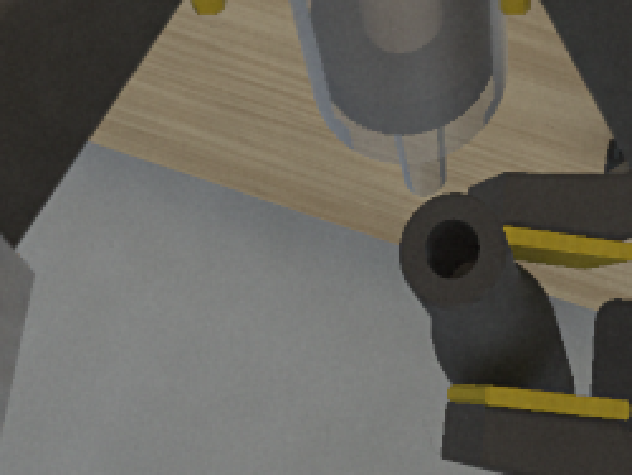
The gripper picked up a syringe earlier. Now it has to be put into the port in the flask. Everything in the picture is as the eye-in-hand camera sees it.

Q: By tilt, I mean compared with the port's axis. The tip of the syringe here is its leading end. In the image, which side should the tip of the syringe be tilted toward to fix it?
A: Right
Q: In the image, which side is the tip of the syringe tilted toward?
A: Left
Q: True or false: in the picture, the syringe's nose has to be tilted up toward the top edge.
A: True
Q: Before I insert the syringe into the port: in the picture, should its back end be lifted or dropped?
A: Dropped
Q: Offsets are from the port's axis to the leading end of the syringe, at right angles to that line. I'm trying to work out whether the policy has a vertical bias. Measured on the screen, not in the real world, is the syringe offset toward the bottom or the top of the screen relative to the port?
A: Top
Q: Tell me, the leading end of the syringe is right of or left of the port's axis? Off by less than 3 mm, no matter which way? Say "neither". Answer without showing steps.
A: neither
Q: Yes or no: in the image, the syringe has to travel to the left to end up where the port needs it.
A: No
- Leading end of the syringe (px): x=425, y=174
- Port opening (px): x=452, y=248
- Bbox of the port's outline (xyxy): [424, 219, 479, 279]
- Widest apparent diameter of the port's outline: 60 px
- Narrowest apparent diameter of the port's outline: 54 px
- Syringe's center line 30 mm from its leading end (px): x=406, y=38
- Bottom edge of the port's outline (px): x=451, y=279
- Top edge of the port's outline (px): x=452, y=219
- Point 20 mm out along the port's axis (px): x=428, y=202
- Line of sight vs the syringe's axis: 22°
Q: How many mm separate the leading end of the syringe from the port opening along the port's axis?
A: Unclear when looking along the axis: roughly 6 to 23 mm. A side view would settle it.
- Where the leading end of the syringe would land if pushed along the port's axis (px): x=436, y=197
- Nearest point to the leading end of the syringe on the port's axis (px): x=441, y=228
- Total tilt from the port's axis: 8°
